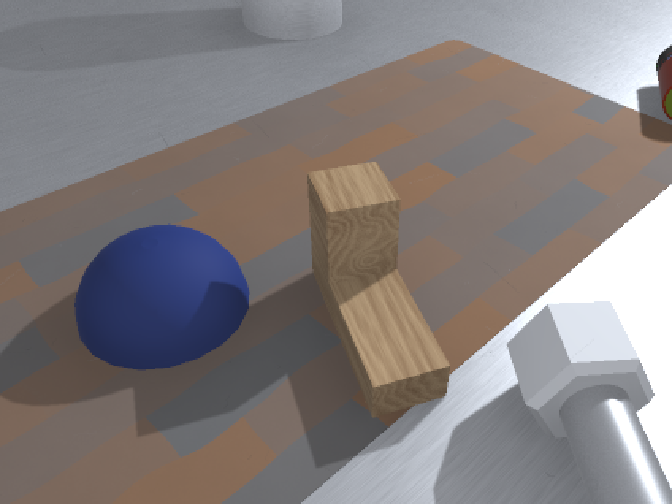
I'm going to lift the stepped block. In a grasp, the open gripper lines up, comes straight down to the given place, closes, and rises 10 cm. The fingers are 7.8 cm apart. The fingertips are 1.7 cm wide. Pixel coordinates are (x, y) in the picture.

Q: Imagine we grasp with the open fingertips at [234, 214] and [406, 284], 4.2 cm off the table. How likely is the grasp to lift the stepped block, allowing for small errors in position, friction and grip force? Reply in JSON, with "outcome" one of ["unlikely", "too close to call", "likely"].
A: {"outcome": "unlikely"}
